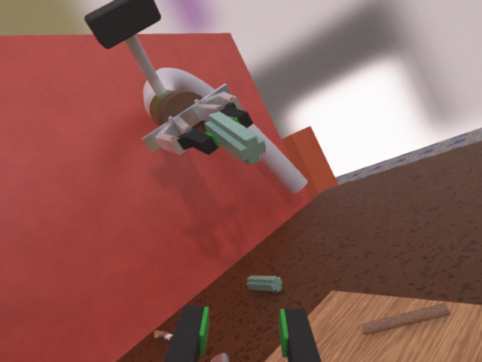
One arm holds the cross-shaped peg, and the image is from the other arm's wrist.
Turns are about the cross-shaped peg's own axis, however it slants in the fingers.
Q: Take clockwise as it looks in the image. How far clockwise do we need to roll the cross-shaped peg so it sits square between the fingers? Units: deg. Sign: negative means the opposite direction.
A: -14
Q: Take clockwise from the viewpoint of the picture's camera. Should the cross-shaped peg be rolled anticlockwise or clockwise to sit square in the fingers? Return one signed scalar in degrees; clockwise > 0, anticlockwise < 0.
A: -14
